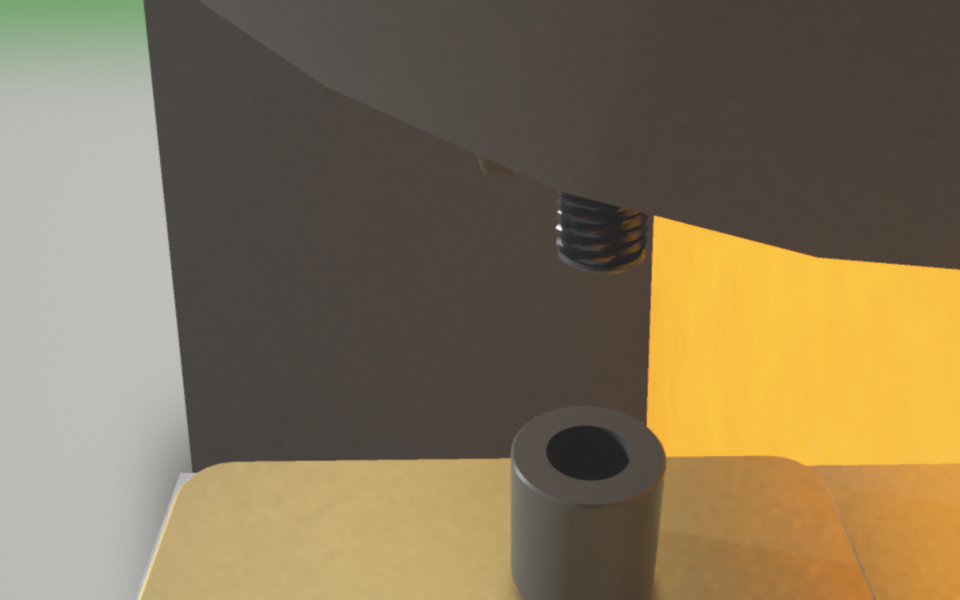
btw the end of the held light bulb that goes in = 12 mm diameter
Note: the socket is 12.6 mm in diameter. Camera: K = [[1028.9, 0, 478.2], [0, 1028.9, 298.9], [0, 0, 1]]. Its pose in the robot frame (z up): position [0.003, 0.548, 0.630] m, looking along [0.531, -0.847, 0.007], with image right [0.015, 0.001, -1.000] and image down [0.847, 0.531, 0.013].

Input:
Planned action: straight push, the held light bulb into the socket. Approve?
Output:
Yes. It's lined up and straight, so push it straight in.
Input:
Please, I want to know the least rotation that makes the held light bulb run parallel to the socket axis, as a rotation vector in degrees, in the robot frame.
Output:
[0, 0, 0]
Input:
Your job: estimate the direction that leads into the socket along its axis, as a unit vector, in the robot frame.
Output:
[1.00, 0.00, 0.00]
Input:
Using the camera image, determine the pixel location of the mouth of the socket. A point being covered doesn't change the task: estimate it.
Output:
[588, 452]
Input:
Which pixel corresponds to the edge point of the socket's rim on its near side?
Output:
[586, 480]
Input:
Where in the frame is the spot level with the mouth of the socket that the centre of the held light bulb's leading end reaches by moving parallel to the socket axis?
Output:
[589, 452]
